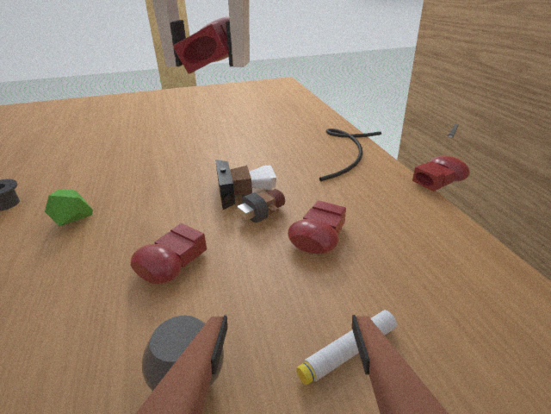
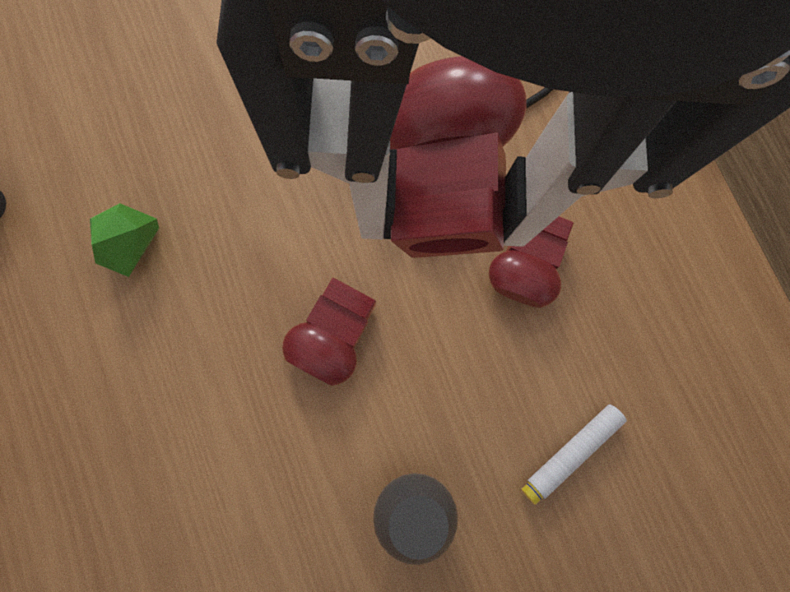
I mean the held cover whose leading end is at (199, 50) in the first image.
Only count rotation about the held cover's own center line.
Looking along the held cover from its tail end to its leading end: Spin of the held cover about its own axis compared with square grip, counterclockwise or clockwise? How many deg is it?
24 degrees clockwise
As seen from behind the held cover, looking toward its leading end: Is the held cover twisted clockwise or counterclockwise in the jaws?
clockwise
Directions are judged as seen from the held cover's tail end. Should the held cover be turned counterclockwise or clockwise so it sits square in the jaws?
counterclockwise
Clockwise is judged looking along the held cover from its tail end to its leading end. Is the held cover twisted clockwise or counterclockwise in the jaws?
clockwise
